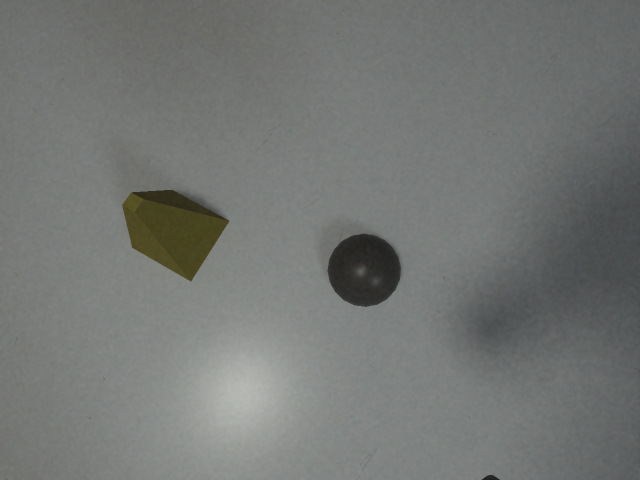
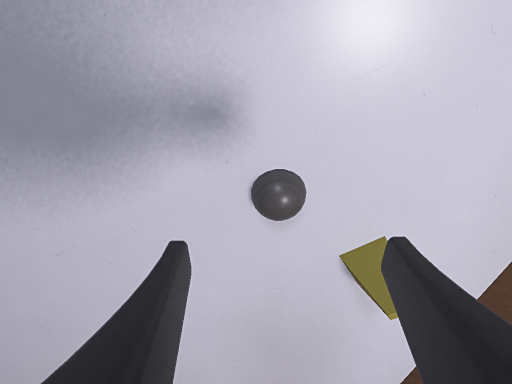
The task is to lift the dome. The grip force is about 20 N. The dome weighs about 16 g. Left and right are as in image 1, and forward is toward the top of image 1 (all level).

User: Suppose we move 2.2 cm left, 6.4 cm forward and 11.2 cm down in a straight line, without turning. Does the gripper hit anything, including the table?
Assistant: No.
